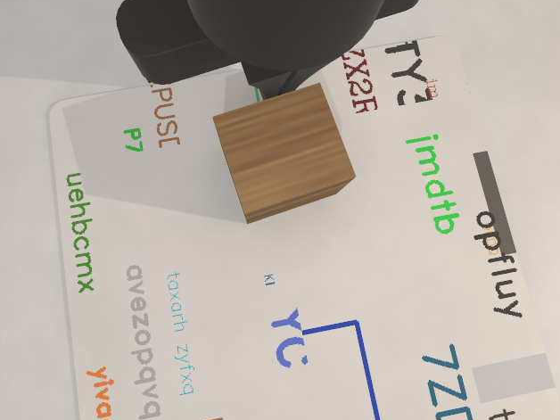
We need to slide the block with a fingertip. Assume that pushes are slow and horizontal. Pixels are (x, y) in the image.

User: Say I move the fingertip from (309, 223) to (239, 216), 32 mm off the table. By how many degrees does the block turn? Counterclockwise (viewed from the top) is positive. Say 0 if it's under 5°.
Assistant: -18
